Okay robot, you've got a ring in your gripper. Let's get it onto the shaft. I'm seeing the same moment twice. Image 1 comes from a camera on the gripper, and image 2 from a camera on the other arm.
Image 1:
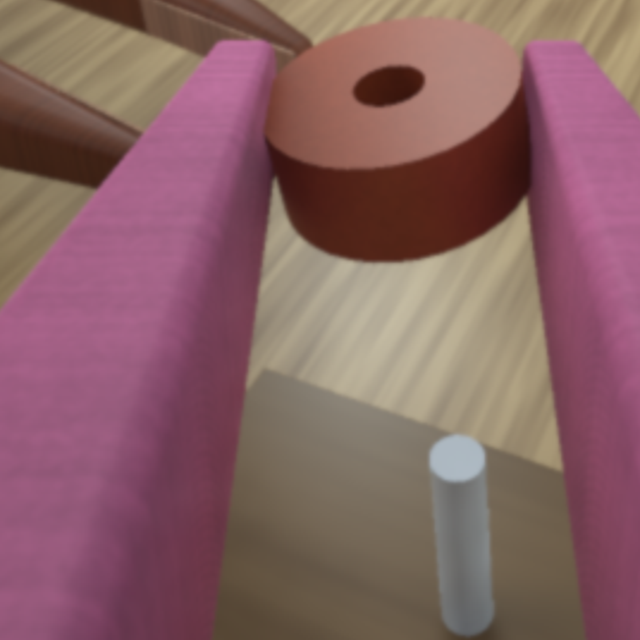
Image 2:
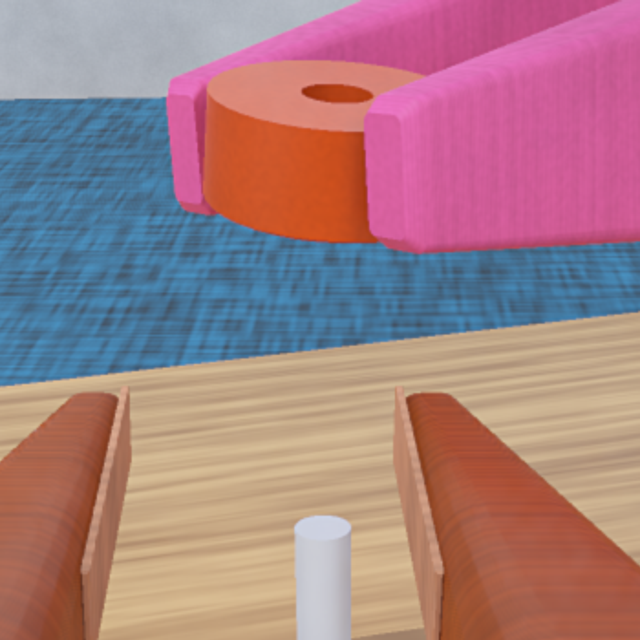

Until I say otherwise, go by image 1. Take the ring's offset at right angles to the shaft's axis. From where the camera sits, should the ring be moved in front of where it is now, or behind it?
in front
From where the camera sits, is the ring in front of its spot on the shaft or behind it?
behind
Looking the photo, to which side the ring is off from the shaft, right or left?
Left
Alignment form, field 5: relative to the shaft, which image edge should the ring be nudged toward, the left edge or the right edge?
Right edge
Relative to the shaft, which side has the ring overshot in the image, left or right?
Left
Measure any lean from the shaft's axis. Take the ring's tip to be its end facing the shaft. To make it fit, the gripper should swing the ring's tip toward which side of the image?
Left
